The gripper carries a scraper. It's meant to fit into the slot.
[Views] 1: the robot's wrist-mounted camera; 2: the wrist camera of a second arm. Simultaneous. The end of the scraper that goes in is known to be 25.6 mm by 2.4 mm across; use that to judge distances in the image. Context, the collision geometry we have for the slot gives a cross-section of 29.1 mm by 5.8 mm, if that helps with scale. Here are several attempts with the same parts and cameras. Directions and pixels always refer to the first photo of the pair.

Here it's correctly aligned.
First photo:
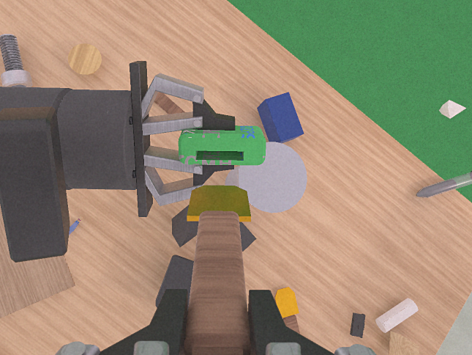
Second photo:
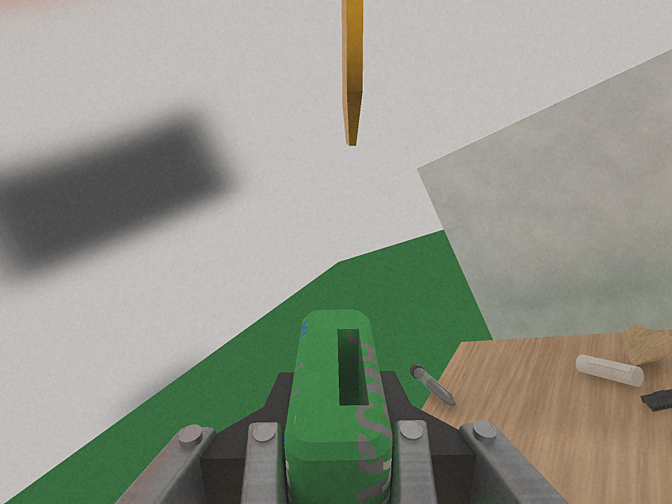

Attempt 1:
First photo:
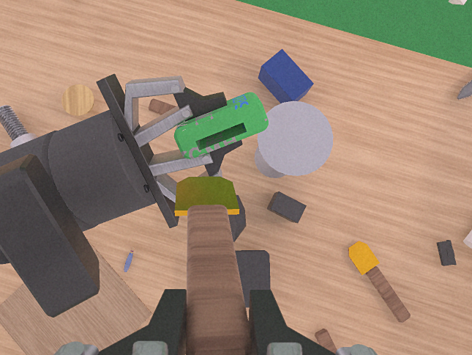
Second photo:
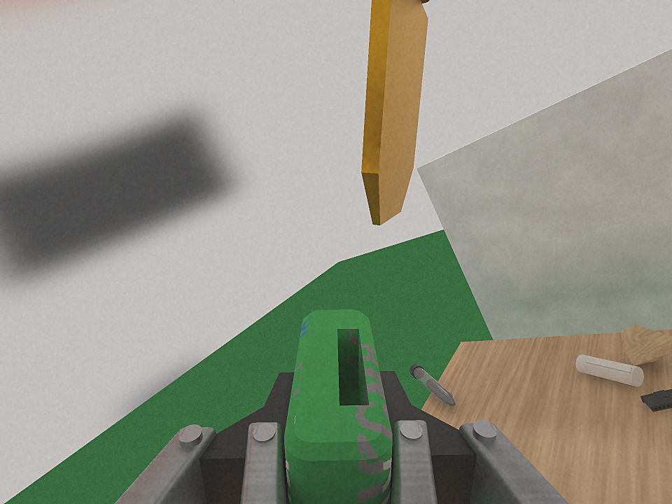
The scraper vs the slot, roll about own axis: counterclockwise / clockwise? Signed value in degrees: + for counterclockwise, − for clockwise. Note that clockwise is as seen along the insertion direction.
-23
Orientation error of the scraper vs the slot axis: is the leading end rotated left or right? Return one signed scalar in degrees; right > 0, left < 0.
-3
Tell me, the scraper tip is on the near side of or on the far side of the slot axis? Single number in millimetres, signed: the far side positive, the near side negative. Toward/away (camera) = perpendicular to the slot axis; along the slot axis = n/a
+10
